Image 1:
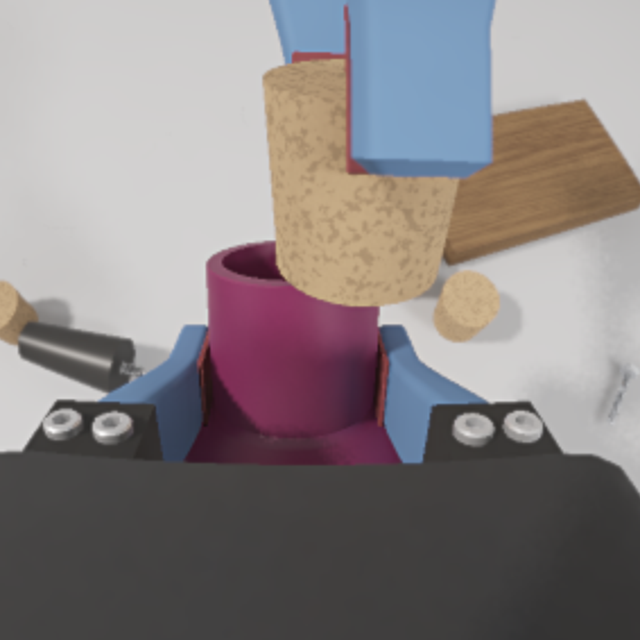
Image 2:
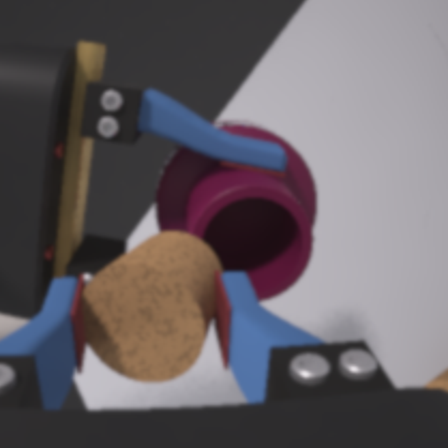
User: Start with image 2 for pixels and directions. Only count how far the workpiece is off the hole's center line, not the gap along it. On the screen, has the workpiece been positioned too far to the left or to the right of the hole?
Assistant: It has been positioned too far to the left.
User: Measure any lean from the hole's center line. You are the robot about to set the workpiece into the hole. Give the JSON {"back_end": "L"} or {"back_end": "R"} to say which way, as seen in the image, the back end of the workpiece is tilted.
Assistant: {"back_end": "L"}
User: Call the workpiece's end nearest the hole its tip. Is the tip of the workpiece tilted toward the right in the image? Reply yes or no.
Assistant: yes
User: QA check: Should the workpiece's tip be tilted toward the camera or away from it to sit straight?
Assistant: The tip should be tilted 5° toward the camera.
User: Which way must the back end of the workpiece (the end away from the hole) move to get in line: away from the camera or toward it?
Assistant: Away from the camera
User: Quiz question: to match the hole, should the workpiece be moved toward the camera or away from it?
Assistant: Toward it
